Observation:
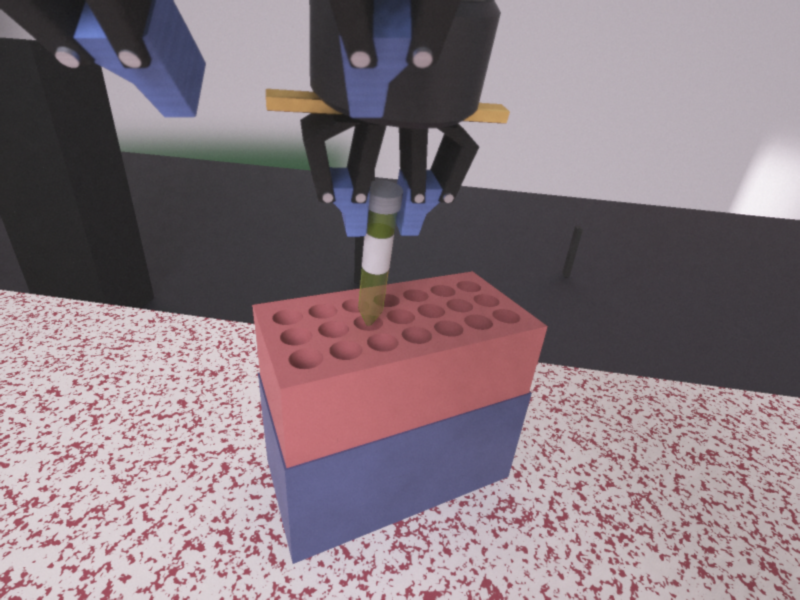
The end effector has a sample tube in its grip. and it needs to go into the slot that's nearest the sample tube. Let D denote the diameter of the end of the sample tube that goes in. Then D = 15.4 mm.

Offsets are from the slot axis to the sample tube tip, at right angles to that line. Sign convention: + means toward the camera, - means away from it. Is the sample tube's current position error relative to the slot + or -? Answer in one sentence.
The error is +.
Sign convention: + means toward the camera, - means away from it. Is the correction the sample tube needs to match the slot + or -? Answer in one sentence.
The correction is -.
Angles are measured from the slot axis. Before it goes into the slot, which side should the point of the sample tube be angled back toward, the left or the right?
It should be angled back toward the right.
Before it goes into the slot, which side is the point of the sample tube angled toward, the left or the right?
It's angled toward the left.
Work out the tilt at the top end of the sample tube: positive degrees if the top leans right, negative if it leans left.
+3°
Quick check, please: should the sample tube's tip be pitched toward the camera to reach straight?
Yes
